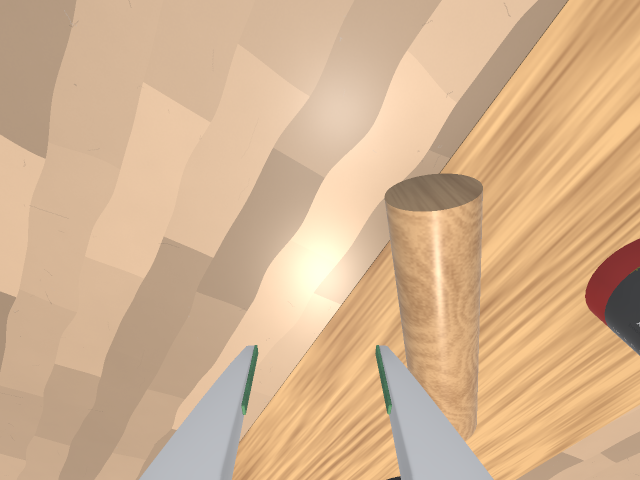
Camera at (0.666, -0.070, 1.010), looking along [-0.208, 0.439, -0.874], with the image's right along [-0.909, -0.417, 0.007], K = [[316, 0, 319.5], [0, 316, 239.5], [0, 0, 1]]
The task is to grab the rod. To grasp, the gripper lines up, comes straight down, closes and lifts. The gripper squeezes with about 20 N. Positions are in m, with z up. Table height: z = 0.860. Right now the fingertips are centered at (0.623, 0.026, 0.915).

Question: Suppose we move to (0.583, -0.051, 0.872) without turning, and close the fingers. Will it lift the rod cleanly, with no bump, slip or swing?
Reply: No
